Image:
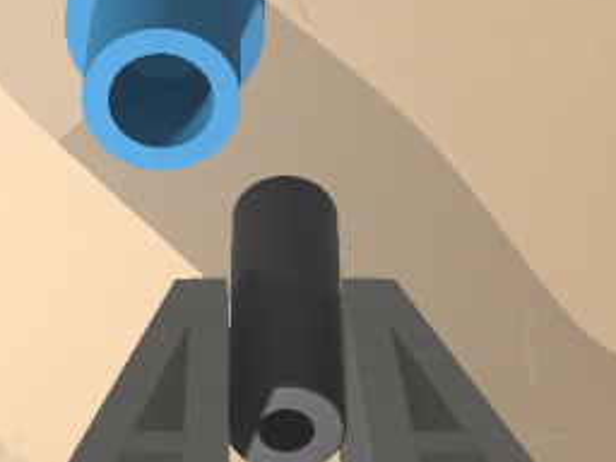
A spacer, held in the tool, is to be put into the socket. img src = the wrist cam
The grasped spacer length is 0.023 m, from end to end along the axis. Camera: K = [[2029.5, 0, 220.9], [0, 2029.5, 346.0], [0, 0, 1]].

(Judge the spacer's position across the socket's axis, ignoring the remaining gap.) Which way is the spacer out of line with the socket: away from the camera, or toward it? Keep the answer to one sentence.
It is out of line away from the camera.

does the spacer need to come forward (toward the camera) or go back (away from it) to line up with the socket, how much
forward, 4.8 mm

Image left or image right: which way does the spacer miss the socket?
Image right

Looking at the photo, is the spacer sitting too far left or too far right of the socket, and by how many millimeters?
Too far right, 9.1 mm

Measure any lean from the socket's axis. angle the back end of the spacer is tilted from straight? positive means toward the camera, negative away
-4°

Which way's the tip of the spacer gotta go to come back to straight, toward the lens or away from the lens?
Away

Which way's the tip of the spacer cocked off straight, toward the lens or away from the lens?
Toward
